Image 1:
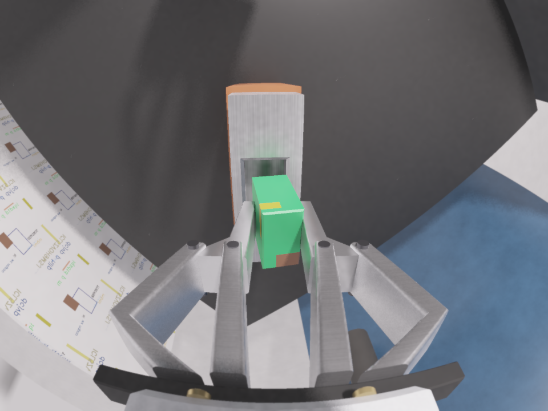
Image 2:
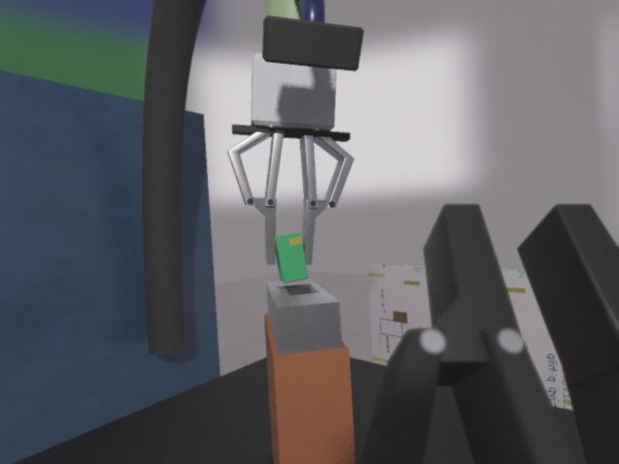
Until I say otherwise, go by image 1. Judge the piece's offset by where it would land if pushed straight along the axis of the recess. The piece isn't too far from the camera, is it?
Yes, it is.
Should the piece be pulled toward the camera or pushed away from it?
pulled
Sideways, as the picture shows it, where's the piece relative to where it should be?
Too far right
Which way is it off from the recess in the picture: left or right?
Right
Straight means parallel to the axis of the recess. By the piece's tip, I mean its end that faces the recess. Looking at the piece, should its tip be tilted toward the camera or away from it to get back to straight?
away
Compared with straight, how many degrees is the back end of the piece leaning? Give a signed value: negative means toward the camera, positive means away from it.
+6°
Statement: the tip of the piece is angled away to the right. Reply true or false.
false
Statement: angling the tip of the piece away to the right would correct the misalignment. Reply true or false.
true
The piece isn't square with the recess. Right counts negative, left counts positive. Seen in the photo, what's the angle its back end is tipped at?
-6°
